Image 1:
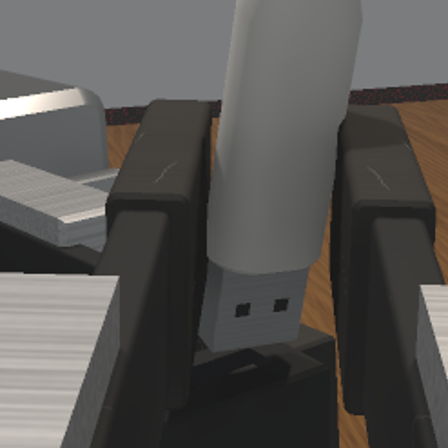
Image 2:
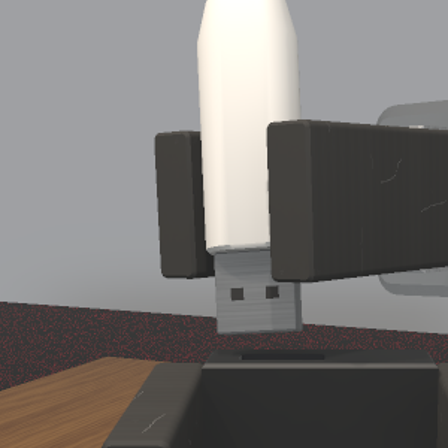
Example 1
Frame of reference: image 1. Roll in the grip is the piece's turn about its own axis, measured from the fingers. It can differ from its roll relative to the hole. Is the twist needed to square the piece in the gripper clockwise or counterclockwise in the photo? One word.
clockwise
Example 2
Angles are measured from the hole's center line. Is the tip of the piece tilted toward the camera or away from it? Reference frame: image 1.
away
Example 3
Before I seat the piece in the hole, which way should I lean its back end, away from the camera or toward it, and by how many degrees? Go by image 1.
Away from the camera, by 7 degrees.
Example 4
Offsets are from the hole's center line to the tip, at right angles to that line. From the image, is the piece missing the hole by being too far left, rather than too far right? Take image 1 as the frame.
No
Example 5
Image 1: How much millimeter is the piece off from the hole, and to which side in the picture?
3 mm to the right
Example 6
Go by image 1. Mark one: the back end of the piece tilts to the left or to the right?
right
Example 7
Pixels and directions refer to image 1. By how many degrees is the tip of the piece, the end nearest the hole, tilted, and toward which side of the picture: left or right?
8° to the left
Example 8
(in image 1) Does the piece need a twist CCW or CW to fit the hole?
It needs an 11° twist CCW.
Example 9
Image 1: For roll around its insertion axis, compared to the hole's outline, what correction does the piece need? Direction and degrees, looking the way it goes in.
Counterclockwise 11°
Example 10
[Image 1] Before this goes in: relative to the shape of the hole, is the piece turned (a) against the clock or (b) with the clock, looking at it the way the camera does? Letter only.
b
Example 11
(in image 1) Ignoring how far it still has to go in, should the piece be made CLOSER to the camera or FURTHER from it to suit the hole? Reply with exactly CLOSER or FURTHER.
CLOSER
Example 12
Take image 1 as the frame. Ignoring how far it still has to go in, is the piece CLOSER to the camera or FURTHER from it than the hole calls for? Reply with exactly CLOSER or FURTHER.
FURTHER
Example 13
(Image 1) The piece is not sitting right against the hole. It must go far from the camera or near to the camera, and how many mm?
Near to the camera, by 1 mm.
